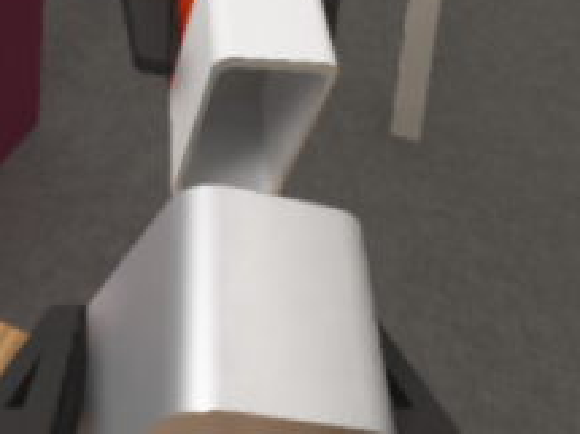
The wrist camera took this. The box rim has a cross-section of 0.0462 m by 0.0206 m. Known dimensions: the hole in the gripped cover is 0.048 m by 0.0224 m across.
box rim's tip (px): [248, 138]
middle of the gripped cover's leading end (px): [207, 277]
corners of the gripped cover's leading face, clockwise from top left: [186, 175], [378, 216], [222, 351], [69, 327]
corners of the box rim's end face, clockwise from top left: [215, 55], [342, 63], [273, 203], [169, 200]
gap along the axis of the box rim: 21.1 mm
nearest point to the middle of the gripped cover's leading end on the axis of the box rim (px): [263, 276]
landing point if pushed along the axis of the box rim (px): [200, 137]

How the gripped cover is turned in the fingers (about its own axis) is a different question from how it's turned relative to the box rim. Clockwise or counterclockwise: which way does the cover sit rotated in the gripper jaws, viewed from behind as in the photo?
Clockwise

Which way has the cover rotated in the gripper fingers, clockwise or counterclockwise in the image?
Clockwise

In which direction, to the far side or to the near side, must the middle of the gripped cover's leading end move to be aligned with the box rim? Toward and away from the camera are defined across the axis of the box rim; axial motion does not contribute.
far side

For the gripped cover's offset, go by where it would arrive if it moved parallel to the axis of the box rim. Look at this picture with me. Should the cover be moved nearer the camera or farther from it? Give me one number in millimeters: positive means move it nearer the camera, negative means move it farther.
-1.5 mm

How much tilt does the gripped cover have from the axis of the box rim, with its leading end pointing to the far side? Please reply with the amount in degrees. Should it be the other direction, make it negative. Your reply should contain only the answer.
1.0

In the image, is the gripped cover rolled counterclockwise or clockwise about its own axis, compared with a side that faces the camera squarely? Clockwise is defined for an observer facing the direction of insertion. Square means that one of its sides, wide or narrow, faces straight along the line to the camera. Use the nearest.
clockwise

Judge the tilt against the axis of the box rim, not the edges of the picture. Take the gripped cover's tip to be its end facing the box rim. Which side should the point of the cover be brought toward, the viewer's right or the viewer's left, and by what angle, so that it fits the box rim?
The viewer's left, 3.7°

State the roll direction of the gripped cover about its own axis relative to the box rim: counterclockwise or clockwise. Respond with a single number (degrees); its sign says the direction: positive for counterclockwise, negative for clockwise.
-11.6

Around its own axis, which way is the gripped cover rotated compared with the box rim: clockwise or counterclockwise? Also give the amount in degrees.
clockwise, 11.6°

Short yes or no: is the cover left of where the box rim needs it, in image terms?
Yes
